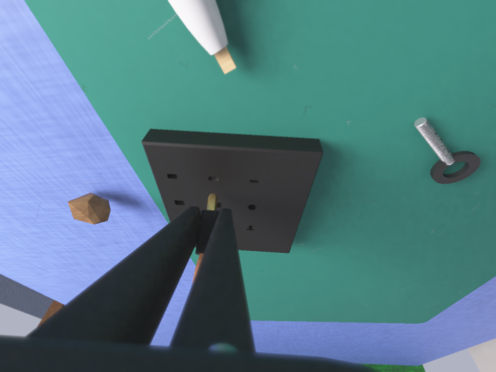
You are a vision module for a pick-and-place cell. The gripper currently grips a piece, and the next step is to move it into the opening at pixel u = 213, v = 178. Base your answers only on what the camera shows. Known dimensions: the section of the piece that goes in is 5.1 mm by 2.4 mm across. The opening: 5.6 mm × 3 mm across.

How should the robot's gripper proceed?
Swing the piece's back end 5.0 degrees left and 17.5 degrees closer to the camera, pivoting on its tip. Shift the piece 2.0 mm left and 8.3 mm closer to the camera. Then push it straight in.
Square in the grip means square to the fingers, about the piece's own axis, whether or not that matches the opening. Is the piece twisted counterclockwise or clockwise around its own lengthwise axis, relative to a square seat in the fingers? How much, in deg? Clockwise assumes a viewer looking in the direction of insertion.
Unclear from this view: probably between 18.0 degrees clockwise and 17.0 degrees counterclockwise. A closer look or another angle would help.
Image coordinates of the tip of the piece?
(213, 194)
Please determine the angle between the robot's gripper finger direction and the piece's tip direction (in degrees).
46.0 degrees
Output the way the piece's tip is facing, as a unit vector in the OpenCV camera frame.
[0.04, -0.89, 0.46]
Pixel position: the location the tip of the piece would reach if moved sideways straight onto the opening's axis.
(212, 183)
